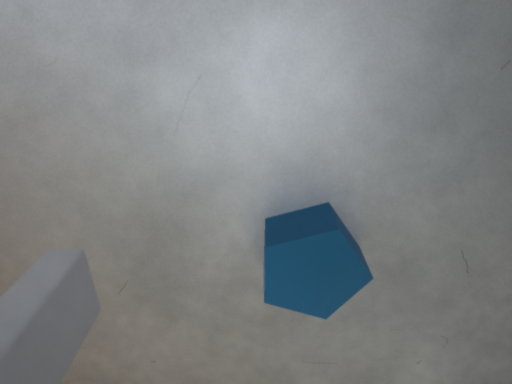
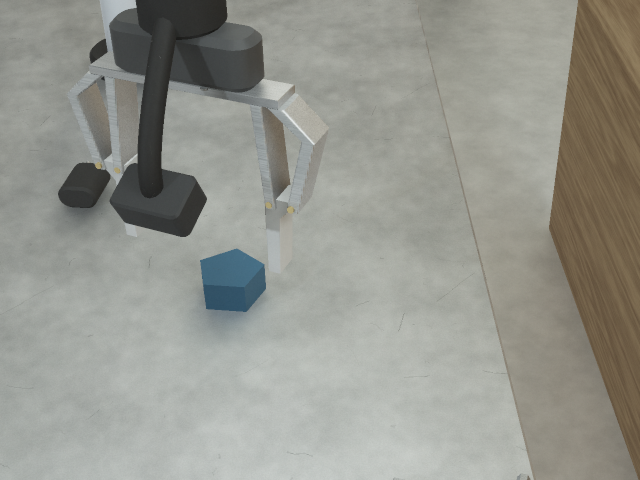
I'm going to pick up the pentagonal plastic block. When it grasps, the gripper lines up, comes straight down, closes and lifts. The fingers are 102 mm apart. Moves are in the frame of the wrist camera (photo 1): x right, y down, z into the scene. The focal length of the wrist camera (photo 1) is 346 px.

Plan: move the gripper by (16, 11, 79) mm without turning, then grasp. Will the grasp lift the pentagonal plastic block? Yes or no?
Yes
